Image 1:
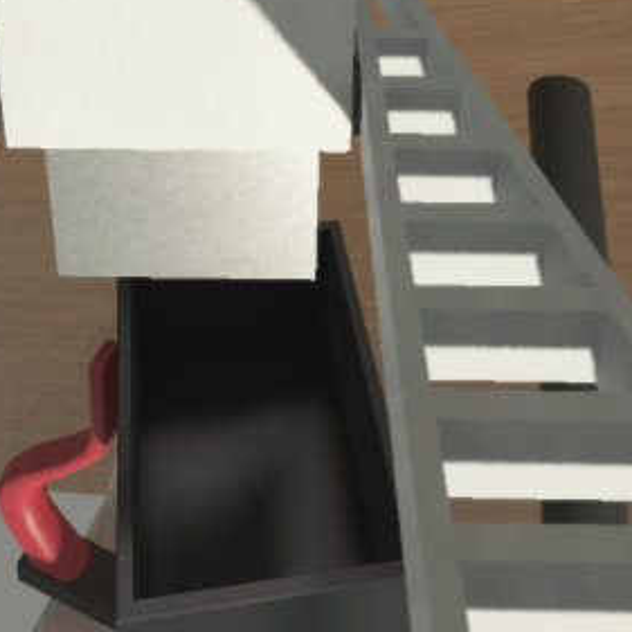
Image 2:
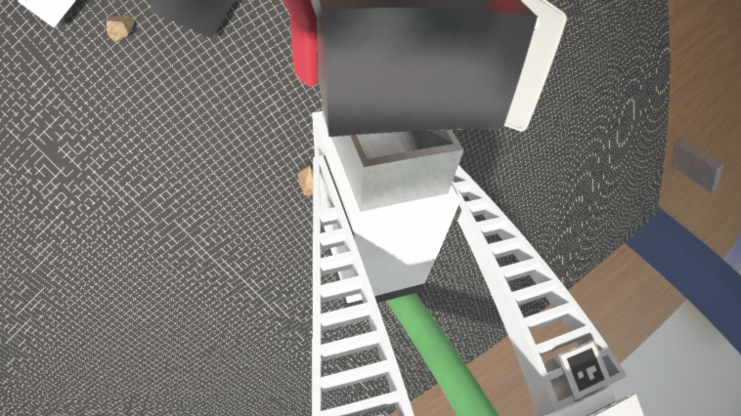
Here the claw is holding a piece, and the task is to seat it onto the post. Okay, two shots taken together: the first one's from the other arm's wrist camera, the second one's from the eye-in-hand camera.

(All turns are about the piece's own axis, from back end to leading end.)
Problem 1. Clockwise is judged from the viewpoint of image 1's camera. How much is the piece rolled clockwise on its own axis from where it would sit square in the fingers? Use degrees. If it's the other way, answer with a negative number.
-30
